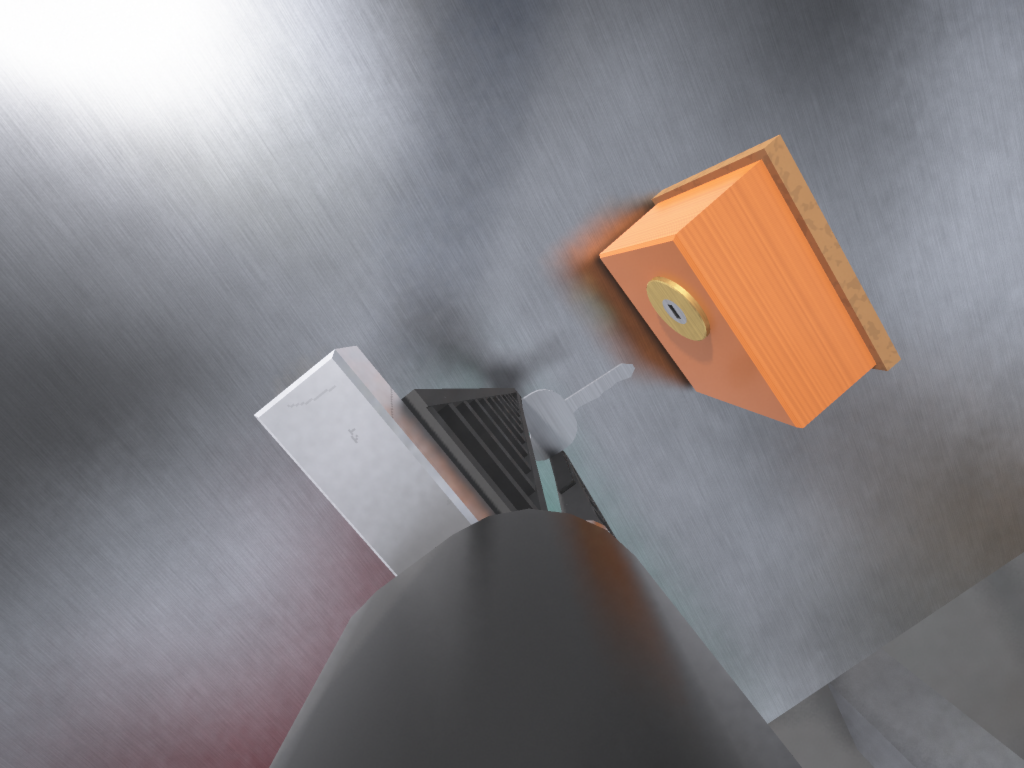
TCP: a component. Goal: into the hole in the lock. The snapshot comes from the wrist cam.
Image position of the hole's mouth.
(674, 311)
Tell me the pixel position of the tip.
(632, 366)
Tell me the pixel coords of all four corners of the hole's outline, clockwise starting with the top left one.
(667, 304), (671, 304), (681, 318), (677, 318)
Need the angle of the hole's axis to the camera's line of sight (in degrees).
68°
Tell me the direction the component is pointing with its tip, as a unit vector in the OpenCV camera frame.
[0.84, -0.54, 0.04]
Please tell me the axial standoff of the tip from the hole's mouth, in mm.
26.1 mm
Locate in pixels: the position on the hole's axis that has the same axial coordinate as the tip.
(622, 356)
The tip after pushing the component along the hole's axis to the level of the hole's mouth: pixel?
(684, 320)
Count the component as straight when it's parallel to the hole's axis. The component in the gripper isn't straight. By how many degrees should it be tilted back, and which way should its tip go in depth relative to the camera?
3°, tip toward the camera
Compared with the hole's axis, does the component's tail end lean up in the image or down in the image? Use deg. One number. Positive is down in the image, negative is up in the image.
-8
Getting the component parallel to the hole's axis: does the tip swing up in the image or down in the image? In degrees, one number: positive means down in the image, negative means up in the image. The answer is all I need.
-8
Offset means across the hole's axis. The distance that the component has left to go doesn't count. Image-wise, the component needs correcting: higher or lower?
Higher
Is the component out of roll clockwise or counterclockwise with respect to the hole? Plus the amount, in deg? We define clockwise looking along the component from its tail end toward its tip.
Hard to tell from this view: somewhere between 11° clockwise and 17° counterclockwise. A closer look or another angle would help.
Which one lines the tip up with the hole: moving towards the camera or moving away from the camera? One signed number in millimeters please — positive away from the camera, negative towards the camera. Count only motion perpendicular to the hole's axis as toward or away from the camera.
1.1
